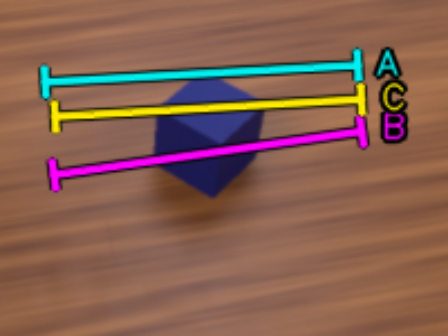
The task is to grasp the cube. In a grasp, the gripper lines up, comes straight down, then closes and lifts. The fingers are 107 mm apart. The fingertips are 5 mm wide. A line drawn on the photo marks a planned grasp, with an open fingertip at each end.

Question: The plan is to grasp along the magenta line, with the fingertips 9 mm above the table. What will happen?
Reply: It's held firmly, and lifts cleanly.
